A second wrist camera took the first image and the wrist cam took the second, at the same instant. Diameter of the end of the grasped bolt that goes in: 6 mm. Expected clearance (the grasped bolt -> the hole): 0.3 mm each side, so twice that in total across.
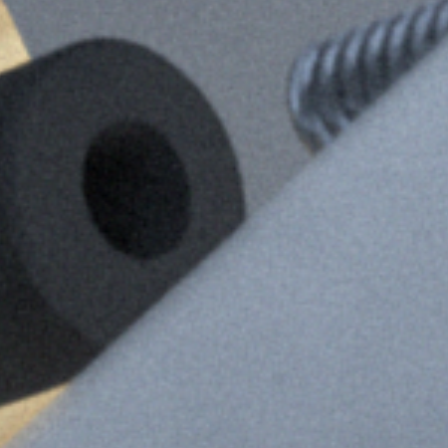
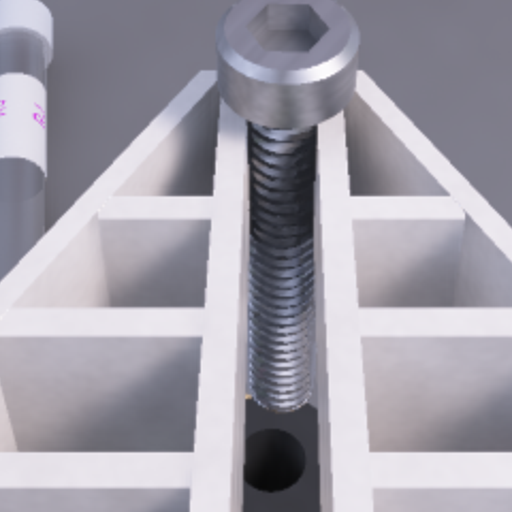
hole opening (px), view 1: (138, 188)
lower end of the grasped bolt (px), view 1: (329, 106)
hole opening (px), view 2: (271, 459)
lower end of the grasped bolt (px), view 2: (281, 384)
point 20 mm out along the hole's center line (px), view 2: (270, 331)
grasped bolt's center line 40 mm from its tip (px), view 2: (287, 54)
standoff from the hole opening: 10 mm
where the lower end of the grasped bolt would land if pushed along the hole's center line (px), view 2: (280, 443)
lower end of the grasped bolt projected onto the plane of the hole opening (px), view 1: (163, 169)

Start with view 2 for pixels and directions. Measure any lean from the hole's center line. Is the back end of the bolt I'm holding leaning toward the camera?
Yes.

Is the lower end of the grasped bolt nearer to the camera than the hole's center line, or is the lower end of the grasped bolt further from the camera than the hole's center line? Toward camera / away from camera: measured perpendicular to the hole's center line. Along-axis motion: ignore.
further

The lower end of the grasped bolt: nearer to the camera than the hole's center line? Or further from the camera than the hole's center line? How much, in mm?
further, 2 mm

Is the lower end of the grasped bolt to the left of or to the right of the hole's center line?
right
